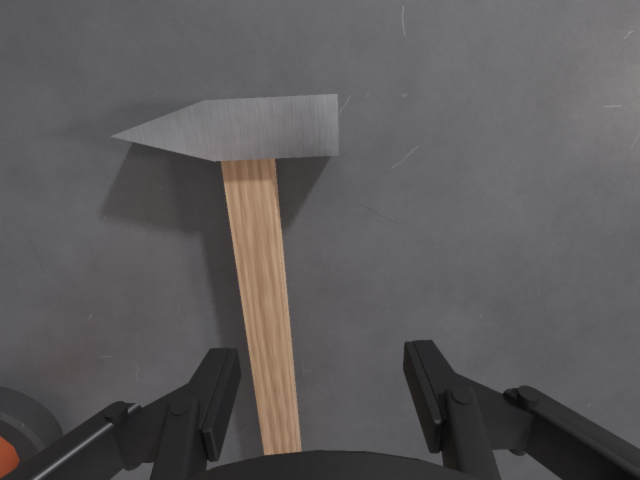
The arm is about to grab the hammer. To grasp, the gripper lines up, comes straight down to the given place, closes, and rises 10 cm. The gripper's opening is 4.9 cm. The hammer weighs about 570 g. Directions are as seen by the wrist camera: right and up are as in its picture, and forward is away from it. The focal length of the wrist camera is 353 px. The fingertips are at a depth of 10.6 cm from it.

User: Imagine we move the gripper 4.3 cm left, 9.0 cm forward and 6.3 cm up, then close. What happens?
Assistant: It's held firmly, and lifts cleanly.

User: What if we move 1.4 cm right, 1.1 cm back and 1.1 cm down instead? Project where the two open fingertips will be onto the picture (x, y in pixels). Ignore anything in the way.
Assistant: (284, 417) and (466, 410)

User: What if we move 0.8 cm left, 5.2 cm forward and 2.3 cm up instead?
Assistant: (248, 269) and (358, 264)
